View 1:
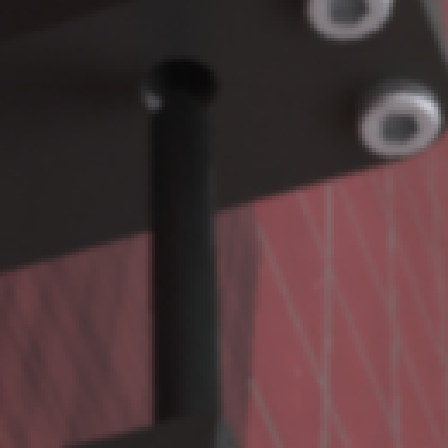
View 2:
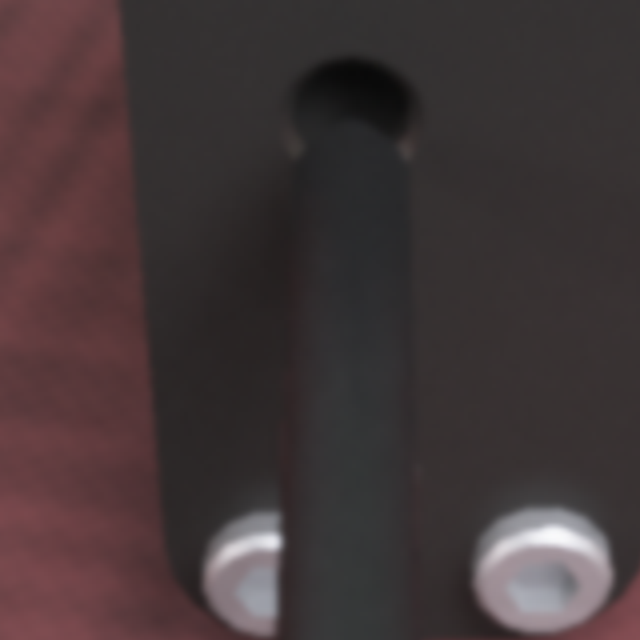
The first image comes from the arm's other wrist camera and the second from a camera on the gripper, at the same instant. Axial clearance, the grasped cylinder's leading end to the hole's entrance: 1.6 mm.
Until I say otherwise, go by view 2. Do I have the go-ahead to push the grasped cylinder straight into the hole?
Yes. It's lined up and straight, so push it straight in.
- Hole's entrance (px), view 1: x=179, y=86
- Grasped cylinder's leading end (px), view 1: x=179, y=99
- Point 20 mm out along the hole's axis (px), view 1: x=184, y=259
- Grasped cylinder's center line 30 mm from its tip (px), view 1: x=186, y=372
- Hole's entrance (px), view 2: x=351, y=120
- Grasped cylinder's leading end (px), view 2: x=351, y=140
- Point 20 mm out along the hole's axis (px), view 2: x=354, y=394
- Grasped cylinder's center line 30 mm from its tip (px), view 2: x=348, y=598
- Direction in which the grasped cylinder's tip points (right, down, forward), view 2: [0.01, -0.64, 0.77]
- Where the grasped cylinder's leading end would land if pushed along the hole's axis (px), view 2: x=351, y=120
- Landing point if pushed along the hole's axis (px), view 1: x=179, y=87
